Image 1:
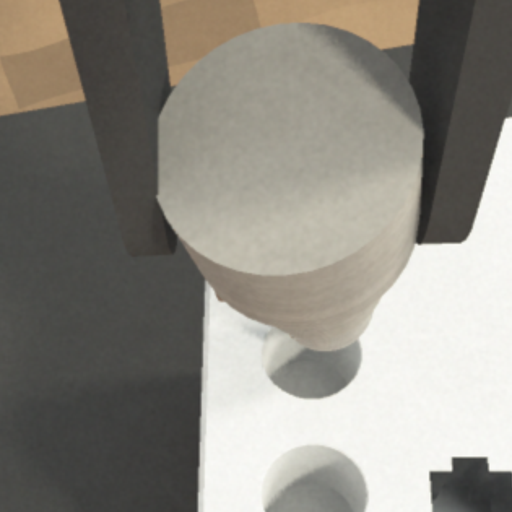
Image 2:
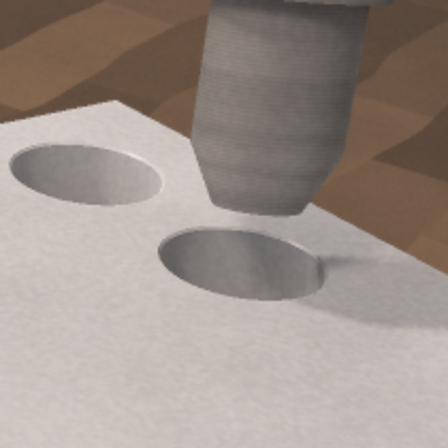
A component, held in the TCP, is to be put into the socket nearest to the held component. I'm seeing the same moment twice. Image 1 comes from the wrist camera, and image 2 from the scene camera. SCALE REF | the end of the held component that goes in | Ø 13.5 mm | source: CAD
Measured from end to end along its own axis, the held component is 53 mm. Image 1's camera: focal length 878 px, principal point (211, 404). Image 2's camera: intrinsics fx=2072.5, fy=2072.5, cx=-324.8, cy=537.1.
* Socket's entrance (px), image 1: (311, 353)
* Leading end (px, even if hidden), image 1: (329, 316)
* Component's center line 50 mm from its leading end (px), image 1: (286, 159)
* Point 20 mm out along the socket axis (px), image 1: (315, 287)
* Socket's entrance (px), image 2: (242, 261)
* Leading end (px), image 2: (256, 206)
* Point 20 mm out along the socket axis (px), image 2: (287, 58)
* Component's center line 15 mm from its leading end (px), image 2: (283, 38)
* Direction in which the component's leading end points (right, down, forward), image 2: [-0.06, 0.94, 0.35]
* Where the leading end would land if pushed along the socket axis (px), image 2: (241, 277)
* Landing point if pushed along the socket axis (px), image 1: (327, 338)

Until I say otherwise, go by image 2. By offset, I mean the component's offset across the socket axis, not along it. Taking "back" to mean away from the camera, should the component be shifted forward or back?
back

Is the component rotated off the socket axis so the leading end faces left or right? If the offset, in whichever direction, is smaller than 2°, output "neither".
Right

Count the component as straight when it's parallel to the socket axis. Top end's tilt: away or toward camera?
away

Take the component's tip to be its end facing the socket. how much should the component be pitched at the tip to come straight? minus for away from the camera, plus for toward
-13°

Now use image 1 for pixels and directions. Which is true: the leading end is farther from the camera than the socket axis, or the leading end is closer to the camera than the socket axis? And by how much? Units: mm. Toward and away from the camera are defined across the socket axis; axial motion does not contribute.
Farther, 3 mm

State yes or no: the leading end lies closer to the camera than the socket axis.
No
